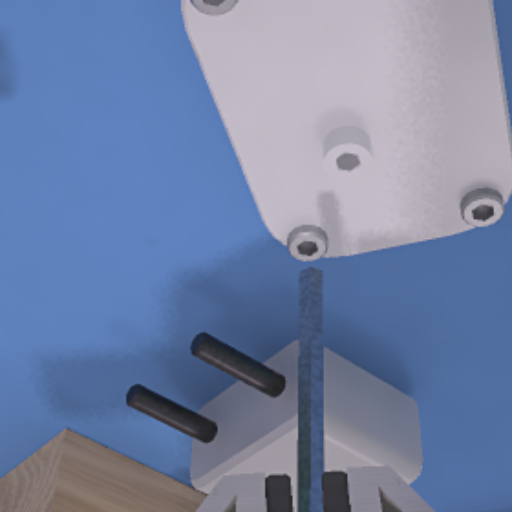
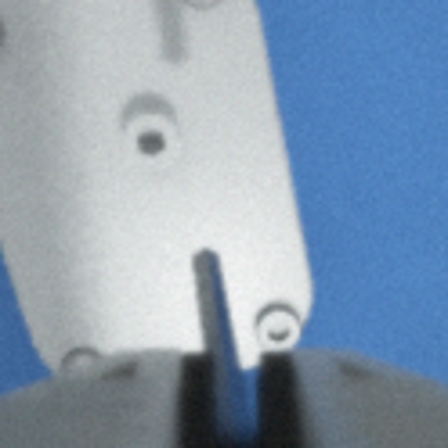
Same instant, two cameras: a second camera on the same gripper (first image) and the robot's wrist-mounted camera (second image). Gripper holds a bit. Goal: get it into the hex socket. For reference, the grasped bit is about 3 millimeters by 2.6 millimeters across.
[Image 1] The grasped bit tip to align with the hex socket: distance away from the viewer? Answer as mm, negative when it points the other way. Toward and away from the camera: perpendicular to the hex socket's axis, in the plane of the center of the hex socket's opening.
4.9
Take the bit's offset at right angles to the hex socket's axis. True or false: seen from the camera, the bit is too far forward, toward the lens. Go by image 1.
True
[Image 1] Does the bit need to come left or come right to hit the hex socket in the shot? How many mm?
Right, 5.1 mm
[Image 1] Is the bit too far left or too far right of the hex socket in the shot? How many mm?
Left, 5.1 mm
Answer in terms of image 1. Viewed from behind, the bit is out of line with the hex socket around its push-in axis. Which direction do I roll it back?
Counterclockwise
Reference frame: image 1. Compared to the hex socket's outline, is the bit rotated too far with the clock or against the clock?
with
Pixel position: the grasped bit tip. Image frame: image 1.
(311, 274)
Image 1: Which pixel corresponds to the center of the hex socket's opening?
(347, 163)
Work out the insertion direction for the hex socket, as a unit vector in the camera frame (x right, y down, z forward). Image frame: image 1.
[0.04, -0.77, 0.64]
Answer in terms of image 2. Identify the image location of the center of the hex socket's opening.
(151, 142)
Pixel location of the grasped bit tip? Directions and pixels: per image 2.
(205, 260)
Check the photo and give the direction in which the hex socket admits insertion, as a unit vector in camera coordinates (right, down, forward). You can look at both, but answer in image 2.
[-0.05, -0.46, 0.89]
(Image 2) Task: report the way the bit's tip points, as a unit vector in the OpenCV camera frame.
[-0.06, -0.45, 0.89]
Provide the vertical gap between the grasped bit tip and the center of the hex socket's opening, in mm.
25.3 mm
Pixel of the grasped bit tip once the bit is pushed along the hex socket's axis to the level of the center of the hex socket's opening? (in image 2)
(196, 182)
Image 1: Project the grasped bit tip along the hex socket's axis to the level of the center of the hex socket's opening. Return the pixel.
(308, 136)
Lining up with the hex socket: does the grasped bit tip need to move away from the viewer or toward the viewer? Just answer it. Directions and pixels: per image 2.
Toward
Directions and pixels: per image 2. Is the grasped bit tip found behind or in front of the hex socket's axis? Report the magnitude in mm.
Behind, 5.1 mm
